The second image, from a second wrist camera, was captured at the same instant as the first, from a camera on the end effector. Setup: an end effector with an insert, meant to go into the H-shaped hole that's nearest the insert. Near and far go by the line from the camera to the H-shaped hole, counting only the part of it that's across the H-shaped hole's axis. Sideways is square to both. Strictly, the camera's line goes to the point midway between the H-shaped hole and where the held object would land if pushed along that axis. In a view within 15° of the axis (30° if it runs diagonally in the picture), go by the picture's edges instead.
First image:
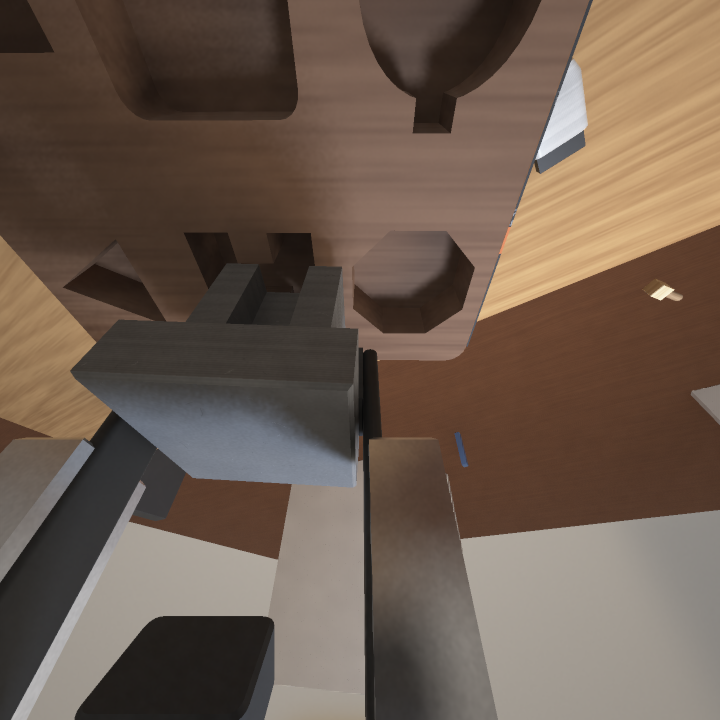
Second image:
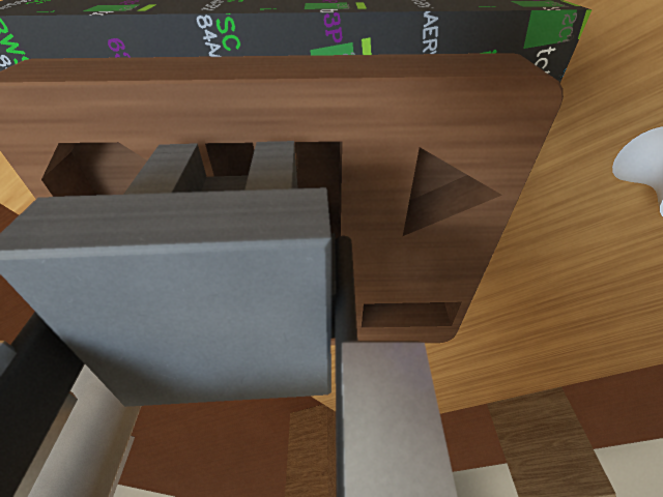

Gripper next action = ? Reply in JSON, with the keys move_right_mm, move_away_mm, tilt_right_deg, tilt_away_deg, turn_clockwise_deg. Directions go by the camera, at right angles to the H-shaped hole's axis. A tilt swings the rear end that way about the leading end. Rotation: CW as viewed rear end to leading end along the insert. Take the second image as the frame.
{"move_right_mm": 13.4, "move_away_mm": 1.1, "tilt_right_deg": -1, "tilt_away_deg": 3, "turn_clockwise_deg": 0}
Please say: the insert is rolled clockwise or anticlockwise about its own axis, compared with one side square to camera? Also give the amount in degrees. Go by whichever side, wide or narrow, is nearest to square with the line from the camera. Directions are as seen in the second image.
Anticlockwise, 22 deg
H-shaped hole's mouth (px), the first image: x=262, y=288
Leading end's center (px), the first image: x=294, y=311
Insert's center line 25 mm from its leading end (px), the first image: x=277, y=360
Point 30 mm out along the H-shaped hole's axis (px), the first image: x=238, y=341
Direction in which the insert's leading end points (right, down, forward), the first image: [0.06, -0.74, 0.67]
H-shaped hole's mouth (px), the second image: x=281, y=198
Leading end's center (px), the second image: x=239, y=198
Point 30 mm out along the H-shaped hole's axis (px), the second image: x=272, y=259
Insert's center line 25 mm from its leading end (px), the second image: x=226, y=250
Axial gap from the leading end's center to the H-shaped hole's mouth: 7.1 mm
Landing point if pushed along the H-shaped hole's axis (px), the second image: x=242, y=186
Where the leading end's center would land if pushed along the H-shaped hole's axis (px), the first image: x=297, y=300
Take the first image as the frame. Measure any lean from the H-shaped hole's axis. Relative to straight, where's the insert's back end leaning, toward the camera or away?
It's leaning away from the camera.
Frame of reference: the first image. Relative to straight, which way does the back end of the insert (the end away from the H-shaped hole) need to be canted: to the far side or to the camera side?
Camera side
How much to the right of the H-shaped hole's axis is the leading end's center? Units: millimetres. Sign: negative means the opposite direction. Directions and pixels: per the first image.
13.4
